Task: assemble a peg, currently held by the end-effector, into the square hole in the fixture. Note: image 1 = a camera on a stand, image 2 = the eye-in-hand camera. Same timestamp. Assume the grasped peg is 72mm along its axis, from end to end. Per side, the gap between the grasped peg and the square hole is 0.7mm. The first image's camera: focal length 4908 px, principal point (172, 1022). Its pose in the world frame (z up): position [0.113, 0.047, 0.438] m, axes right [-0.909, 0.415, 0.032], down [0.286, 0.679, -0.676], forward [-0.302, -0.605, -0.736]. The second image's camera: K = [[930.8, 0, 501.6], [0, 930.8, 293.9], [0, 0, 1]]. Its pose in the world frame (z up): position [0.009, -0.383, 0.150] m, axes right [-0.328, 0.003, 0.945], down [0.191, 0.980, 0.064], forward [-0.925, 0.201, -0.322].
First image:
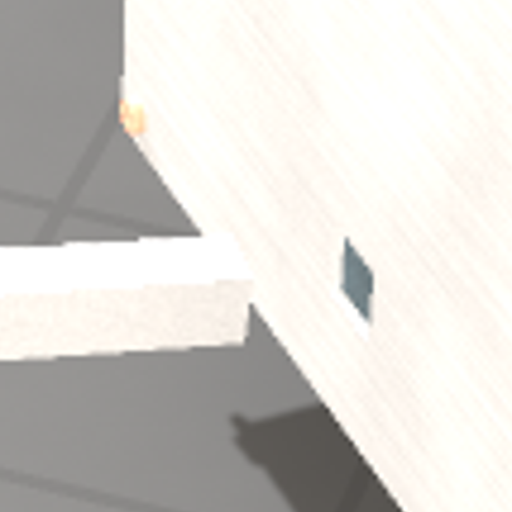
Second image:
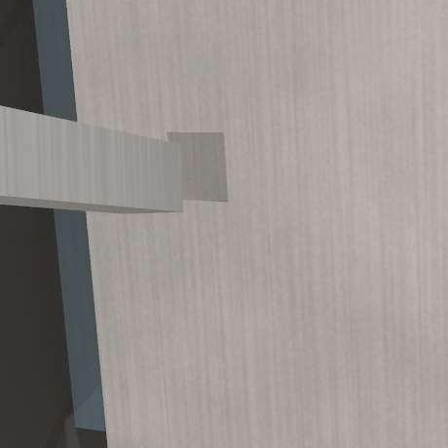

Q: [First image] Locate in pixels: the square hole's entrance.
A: (351, 282)
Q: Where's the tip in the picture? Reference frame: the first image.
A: (237, 288)
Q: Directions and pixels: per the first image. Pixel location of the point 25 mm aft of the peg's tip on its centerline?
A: (39, 302)
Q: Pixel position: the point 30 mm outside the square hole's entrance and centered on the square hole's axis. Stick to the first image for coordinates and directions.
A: (129, 341)
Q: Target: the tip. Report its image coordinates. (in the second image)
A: (152, 179)
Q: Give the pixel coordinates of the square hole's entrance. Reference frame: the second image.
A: (197, 166)
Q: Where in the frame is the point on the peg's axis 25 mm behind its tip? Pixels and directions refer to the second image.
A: (24, 161)
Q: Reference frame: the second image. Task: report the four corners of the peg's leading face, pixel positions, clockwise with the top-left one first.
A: (122, 147), (181, 144), (183, 212), (124, 214)
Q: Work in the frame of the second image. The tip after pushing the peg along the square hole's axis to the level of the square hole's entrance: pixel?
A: (220, 171)
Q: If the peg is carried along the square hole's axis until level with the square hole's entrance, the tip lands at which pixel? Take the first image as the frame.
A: (356, 257)
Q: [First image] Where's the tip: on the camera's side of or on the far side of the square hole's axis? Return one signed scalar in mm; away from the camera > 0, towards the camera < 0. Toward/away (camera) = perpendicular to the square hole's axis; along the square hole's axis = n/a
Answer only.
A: -3.5
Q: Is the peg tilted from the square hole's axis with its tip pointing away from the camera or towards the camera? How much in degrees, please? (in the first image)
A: towards, 3°
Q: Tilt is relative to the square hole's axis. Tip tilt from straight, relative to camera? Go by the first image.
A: 3° toward the camera.
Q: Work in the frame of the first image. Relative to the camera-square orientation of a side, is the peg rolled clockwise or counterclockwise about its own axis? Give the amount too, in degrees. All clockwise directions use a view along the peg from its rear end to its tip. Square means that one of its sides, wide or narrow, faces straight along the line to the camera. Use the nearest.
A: Unclear from this view: probably between 60° clockwise and 31° clockwise. A closer look or another angle would help.
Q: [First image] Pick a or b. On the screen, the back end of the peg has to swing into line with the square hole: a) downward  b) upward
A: a
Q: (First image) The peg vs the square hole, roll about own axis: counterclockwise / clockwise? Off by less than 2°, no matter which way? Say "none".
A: counterclockwise
